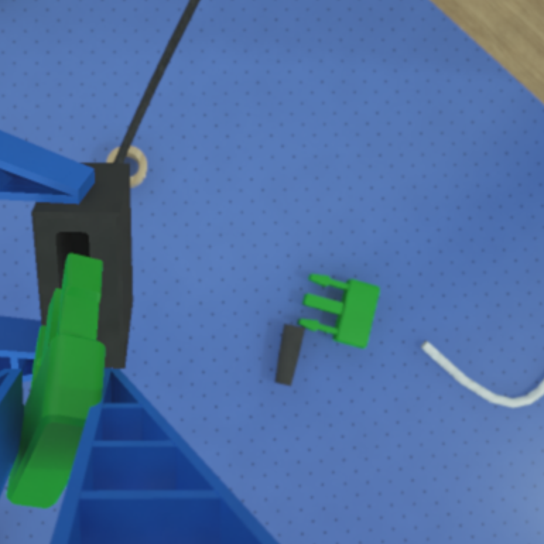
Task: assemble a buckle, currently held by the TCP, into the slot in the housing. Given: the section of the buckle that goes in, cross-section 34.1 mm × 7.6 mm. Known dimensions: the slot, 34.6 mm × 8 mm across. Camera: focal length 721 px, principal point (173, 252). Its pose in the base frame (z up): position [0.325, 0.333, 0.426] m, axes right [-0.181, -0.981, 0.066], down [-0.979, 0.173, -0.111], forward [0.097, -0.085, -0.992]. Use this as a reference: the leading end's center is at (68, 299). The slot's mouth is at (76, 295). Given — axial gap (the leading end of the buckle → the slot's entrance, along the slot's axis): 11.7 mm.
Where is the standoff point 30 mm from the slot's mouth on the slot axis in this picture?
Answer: (57, 366)

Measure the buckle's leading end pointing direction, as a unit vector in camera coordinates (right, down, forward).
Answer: [-0.01, -0.74, 0.67]

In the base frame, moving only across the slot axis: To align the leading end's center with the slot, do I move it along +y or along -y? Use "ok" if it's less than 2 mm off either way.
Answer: ok

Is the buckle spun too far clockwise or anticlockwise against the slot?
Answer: clockwise

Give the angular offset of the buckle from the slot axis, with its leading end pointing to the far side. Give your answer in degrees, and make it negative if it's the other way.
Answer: -20

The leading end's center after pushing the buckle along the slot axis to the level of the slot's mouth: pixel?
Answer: (75, 275)

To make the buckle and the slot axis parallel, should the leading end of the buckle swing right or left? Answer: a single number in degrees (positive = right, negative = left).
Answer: 7

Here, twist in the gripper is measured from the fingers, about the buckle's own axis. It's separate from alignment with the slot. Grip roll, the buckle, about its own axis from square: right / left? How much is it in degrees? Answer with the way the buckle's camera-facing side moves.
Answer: Right, 20°

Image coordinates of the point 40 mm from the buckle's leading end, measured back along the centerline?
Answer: (49, 462)

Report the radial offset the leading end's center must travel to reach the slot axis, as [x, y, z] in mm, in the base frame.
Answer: [-4.7, 0.9, -3.1]

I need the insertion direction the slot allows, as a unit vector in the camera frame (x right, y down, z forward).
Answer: [0.01, -0.45, 0.90]

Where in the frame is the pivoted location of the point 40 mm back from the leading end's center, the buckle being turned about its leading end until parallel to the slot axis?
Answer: (37, 411)

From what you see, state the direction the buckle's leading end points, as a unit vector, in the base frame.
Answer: [0.79, -0.18, -0.59]

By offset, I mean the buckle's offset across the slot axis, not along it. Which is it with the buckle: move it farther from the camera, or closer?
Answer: Move it farther from the camera, 5.5 mm.

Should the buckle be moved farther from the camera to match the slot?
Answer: Yes
